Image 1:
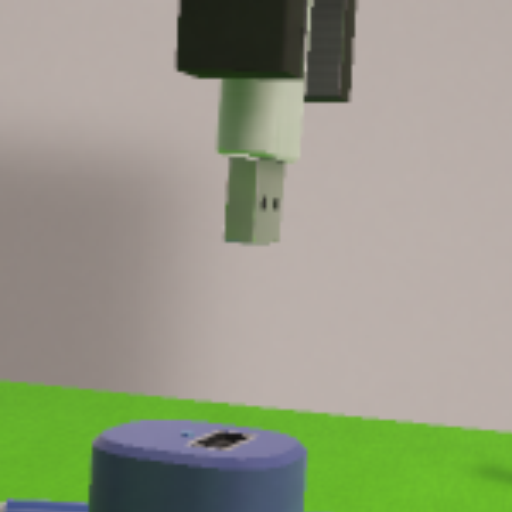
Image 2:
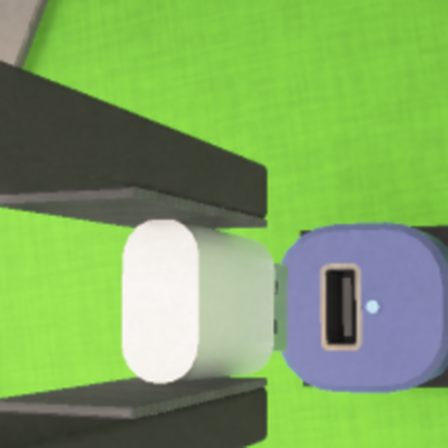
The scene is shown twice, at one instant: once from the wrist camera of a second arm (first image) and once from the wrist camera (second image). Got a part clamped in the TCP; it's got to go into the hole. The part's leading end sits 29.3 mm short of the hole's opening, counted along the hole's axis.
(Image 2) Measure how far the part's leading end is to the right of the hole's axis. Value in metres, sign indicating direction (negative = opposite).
-0.0023
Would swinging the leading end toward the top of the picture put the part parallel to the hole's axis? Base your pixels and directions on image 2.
Yes
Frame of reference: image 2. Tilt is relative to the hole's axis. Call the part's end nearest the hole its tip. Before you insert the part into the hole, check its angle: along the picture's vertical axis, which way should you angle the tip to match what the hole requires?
Up
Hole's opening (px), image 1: [222, 440]
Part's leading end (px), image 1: [251, 242]
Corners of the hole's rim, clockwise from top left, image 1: [190, 444], [220, 431], [252, 435], [224, 449]
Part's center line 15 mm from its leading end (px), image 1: [260, 136]
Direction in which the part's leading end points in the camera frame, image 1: [-0.08, 0.99, 0.14]
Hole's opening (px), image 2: [341, 307]
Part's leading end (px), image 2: [272, 308]
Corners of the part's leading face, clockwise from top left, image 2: [257, 265], [288, 265], [287, 351], [257, 351]
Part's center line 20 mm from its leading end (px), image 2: [219, 304]
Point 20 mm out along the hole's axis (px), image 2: [307, 307]
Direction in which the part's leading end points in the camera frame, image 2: [0.34, 0.03, 0.94]
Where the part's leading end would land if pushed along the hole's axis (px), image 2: [327, 307]
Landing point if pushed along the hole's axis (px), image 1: [237, 442]
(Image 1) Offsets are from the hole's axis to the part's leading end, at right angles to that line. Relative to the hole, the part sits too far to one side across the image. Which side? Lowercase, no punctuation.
right
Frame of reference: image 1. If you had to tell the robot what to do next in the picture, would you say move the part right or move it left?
I'd say move it left.
